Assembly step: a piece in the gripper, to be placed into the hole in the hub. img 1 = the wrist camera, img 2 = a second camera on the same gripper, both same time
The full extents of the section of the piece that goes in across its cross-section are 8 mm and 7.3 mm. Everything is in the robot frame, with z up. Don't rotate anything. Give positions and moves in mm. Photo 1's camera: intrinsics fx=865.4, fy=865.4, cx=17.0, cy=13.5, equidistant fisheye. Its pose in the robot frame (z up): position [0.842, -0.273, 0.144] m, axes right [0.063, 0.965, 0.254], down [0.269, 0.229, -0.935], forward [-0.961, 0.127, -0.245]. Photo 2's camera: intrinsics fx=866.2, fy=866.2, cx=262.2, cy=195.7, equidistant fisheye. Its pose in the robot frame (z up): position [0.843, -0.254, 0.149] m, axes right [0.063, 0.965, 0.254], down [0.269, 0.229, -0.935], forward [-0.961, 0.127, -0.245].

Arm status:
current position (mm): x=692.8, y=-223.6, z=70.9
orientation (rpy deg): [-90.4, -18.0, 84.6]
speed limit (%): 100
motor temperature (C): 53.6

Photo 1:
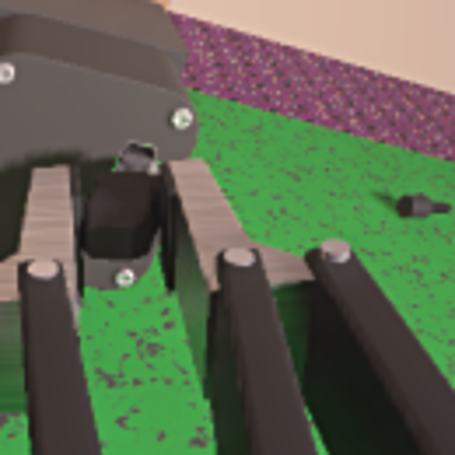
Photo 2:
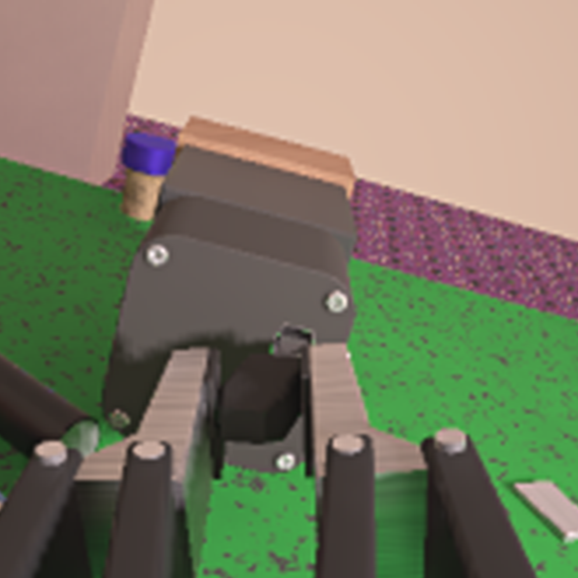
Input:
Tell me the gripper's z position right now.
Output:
70.9 mm
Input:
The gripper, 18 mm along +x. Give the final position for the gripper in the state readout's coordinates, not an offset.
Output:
x=710.8, y=-223.6, z=70.9
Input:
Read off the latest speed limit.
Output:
100%
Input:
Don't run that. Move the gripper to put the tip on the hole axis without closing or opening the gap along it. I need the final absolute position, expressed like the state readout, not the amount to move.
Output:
x=692.8, y=-223.8, z=71.0
